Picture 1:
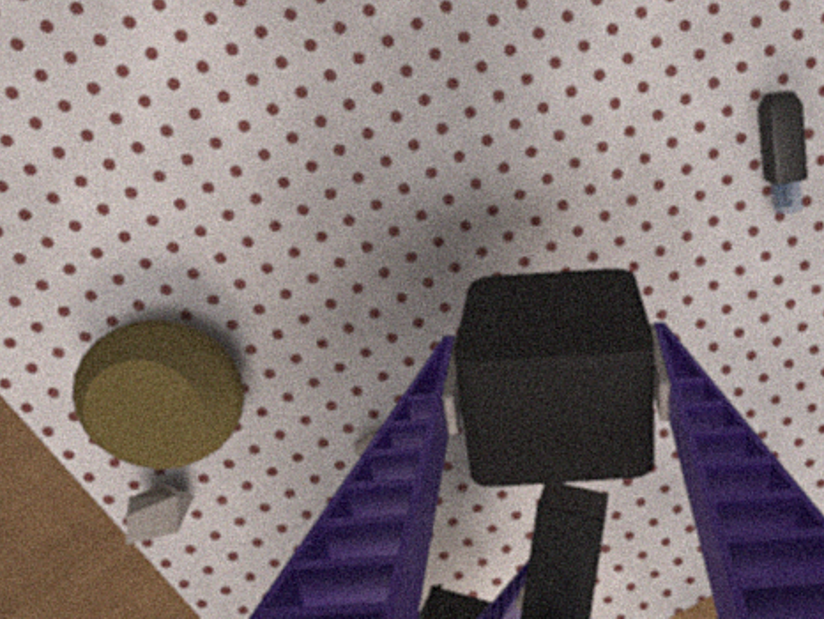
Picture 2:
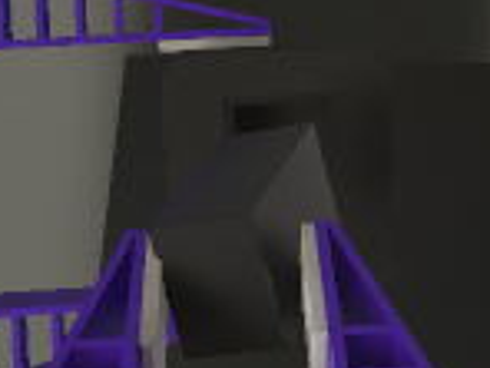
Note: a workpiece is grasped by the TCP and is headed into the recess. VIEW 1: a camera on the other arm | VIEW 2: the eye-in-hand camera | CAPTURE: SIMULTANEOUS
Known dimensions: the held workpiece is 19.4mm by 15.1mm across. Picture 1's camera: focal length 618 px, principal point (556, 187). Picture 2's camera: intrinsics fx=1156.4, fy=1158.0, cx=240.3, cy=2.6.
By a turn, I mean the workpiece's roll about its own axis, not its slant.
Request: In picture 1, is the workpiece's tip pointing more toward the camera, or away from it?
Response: Toward

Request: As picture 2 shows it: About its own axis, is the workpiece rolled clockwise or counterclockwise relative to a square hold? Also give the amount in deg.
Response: 12 deg counterclockwise

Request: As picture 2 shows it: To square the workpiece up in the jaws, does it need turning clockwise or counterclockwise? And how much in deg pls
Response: 12 deg clockwise
